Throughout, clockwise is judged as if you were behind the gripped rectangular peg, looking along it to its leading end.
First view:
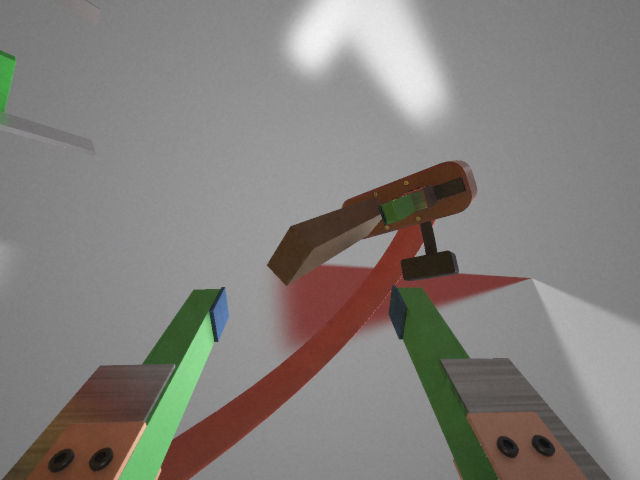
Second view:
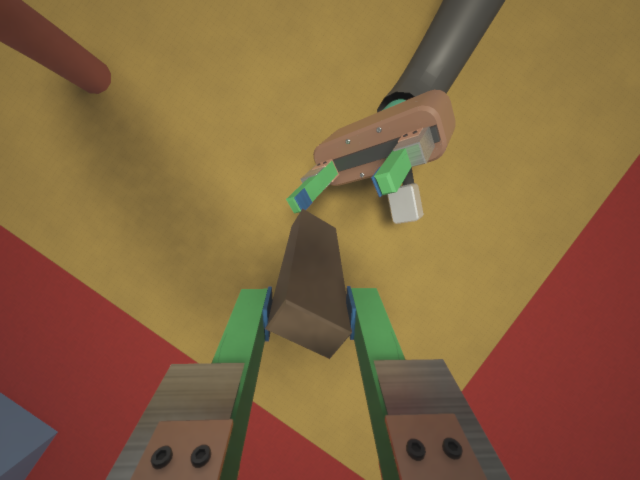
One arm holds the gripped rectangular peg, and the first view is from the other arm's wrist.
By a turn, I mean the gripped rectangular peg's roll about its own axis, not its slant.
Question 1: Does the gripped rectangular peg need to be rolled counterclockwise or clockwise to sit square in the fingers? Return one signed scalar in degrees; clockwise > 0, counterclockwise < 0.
-31
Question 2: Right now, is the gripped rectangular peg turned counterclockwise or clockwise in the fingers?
clockwise
